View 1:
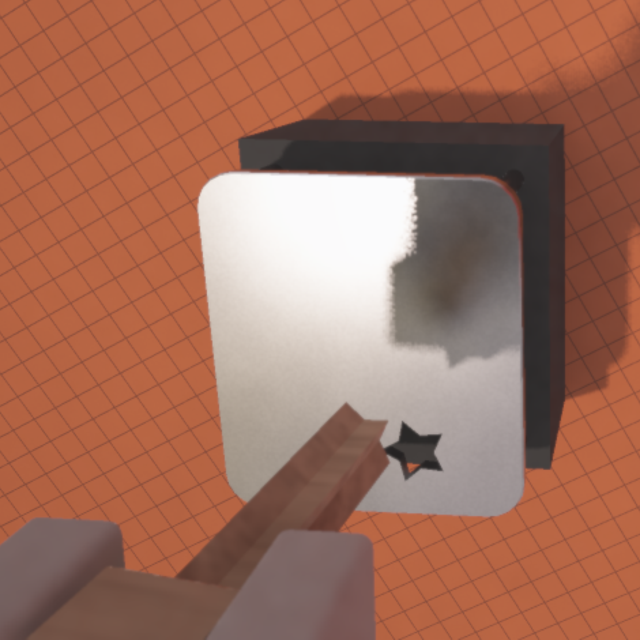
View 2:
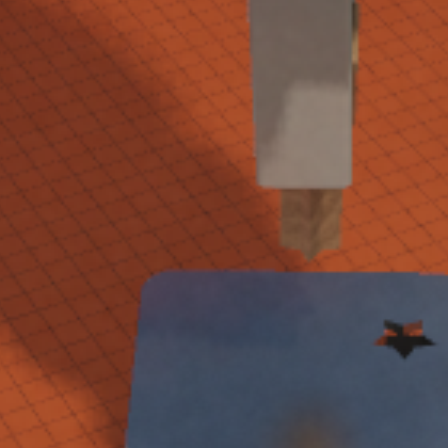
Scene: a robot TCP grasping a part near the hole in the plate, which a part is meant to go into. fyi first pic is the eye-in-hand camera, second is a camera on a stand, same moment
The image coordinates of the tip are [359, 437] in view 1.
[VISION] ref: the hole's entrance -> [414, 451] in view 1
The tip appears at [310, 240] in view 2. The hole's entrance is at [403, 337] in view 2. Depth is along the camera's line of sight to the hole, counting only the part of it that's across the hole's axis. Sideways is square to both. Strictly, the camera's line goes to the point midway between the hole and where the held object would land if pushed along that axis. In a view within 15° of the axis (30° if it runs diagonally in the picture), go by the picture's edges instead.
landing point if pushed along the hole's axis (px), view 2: [310, 335]
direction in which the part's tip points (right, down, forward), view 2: [-0.02, 0.53, 0.85]
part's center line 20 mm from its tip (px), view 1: [292, 515]
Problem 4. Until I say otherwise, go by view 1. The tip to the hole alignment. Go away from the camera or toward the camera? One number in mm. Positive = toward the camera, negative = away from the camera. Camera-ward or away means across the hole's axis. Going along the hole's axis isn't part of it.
-19.7
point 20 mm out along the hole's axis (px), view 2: [406, 271]
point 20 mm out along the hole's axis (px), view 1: [381, 513]
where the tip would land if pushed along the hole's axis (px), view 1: [411, 361]
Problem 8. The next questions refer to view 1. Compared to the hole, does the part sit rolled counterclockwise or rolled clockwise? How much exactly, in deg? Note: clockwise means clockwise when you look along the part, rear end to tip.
1.2° clockwise
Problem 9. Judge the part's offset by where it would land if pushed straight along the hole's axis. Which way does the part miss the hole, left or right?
left
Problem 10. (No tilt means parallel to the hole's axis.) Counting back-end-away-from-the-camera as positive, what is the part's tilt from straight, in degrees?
4.1 degrees
